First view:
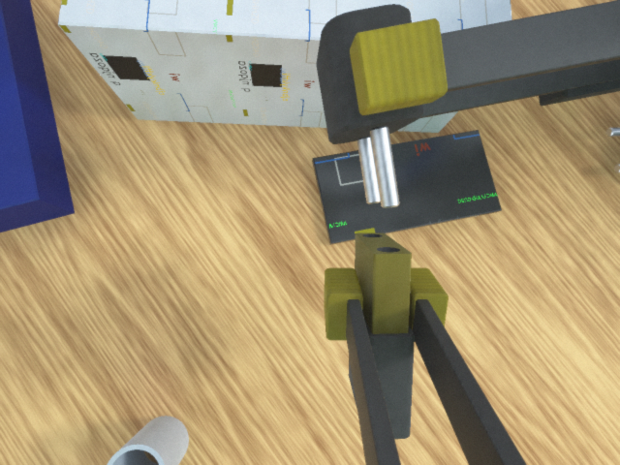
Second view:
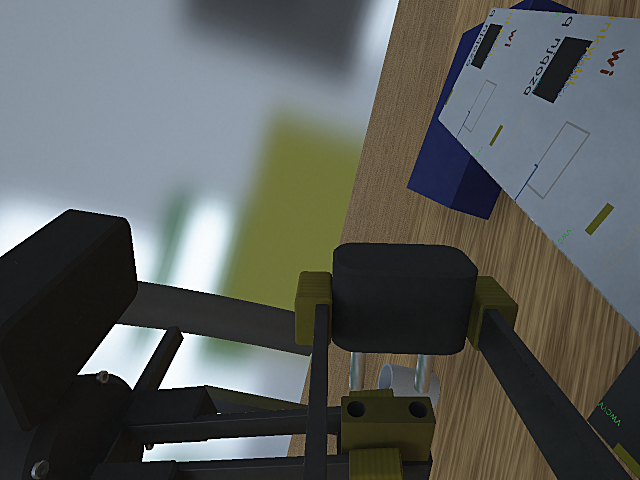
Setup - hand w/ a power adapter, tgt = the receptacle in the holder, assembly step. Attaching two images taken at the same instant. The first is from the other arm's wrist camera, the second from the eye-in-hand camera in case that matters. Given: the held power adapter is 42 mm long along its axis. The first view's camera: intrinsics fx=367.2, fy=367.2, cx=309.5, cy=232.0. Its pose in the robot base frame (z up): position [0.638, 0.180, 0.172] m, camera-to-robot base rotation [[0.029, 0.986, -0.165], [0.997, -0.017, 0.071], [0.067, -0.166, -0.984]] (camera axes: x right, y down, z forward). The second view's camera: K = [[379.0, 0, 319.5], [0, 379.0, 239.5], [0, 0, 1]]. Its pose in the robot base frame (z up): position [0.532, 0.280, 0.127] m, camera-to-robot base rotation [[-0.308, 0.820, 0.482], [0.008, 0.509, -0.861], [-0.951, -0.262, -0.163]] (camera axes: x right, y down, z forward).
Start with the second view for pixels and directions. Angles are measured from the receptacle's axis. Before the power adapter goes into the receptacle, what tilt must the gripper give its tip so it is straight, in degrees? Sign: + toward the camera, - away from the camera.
-10°
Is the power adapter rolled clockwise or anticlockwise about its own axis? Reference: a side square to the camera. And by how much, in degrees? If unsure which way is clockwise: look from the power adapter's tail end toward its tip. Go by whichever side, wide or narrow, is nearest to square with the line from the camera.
Anticlockwise, 12°
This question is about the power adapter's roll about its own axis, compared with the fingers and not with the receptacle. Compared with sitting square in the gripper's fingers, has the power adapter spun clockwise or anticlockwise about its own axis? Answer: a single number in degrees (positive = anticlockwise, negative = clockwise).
0
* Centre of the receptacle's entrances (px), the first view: x=379, y=242
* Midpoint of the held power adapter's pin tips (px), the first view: x=381, y=204
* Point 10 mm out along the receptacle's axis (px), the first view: x=380, y=205
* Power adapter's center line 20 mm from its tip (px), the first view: x=370, y=128
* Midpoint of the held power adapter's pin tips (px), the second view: x=388, y=388
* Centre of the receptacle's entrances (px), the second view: x=387, y=409
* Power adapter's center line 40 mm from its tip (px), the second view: x=401, y=264
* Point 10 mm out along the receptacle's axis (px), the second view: x=389, y=387
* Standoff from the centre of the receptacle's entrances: 10 mm
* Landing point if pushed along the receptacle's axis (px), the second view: x=386, y=409
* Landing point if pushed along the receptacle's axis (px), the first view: x=380, y=242
